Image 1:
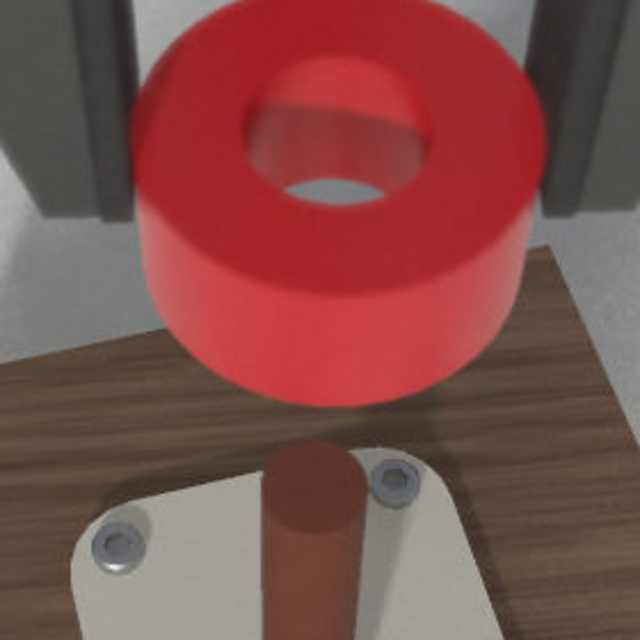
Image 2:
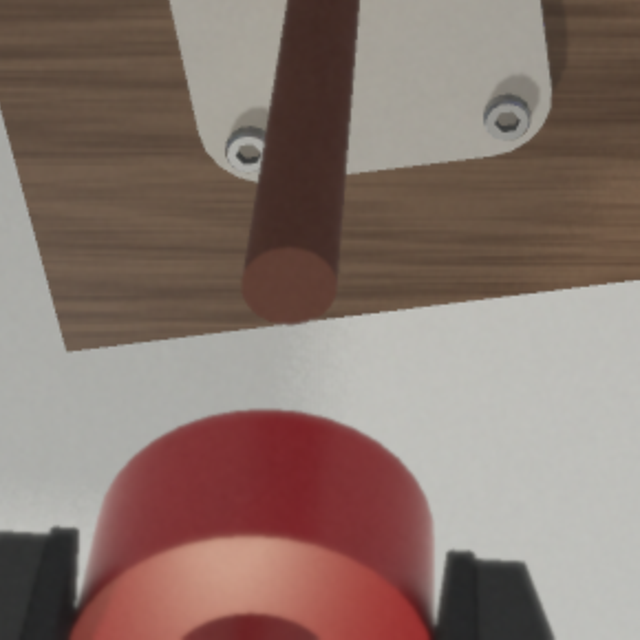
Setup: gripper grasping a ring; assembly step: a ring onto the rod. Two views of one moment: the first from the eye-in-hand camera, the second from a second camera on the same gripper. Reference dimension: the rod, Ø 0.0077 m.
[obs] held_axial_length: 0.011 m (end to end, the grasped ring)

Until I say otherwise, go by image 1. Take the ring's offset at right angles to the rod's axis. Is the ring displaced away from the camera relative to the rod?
Yes
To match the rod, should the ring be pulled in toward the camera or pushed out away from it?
Pulled in
